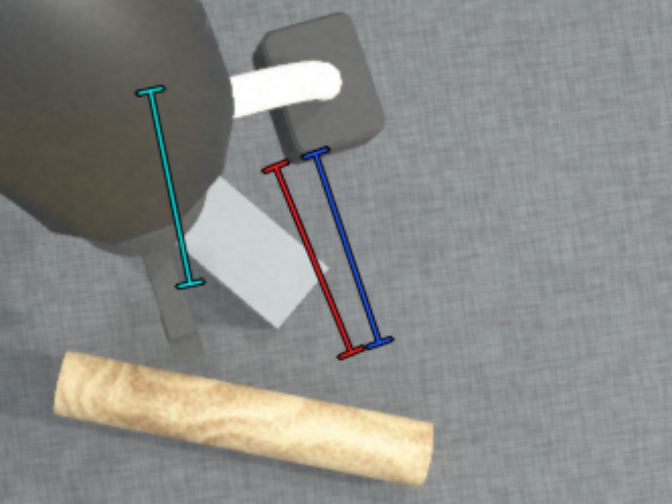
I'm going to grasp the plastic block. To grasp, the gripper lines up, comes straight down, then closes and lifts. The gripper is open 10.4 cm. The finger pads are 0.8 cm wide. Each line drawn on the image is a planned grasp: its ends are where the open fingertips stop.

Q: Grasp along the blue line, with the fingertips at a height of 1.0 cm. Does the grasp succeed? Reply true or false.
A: false
